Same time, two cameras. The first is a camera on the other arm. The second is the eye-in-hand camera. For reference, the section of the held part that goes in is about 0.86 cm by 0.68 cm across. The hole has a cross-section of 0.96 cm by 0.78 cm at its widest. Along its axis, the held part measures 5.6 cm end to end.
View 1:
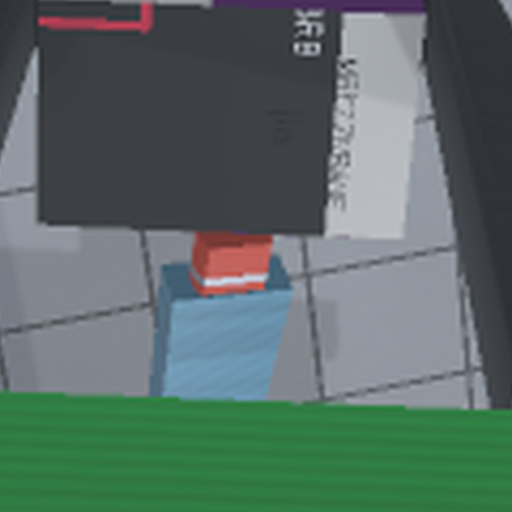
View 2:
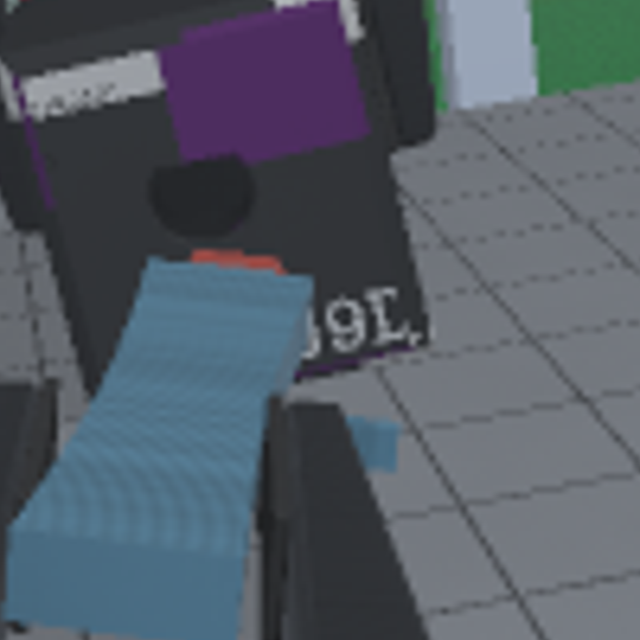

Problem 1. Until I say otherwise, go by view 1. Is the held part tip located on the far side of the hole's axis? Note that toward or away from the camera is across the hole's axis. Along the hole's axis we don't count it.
Yes
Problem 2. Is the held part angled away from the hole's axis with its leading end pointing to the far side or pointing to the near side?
Far side
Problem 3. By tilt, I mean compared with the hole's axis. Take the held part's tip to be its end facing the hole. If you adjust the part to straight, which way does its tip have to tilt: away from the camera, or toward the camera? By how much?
Toward the camera, 6 degrees
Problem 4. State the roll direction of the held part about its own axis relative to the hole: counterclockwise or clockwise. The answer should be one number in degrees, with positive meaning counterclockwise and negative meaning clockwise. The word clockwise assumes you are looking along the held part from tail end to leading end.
-18
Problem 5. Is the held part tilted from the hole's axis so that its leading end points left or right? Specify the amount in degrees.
6° right
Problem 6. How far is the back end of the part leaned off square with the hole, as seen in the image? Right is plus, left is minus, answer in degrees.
-6°
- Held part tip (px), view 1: [234, 232]
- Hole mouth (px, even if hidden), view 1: [216, 126]
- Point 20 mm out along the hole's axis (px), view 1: [207, 280]
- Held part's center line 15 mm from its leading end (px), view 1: [214, 349]
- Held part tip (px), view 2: [235, 279]
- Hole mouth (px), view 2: [201, 194]
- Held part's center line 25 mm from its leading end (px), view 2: [196, 389]
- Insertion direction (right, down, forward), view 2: [-0.01, -0.20, 0.98]
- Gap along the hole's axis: 0.0158 m
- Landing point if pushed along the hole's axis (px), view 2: [235, 213]
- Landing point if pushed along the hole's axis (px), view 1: [242, 111]
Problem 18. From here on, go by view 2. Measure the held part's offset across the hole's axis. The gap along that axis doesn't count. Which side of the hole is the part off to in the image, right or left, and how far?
Right, 3.2 mm
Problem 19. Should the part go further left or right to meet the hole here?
left
